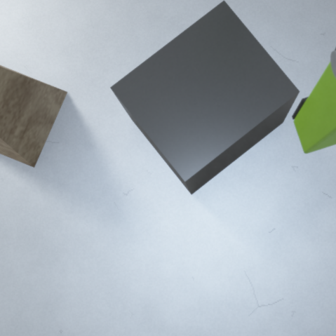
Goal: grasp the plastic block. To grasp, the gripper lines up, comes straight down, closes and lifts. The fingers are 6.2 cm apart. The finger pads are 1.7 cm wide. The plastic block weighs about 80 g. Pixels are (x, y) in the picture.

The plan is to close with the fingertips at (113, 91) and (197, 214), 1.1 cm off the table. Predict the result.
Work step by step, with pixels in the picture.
Way in: clear.
The fingers overlap it by 3.1 cm from their tips.
Width at the pads: 4.2 cm
Once gripped, the pads press on it head-on.
Weight: about 80 g
Center of mass: (206, 107), 2.4 cm horizontally from the middle of where it's gripped
The pads can hold that.
Answer: It's held firmly, and lifts cleanly.
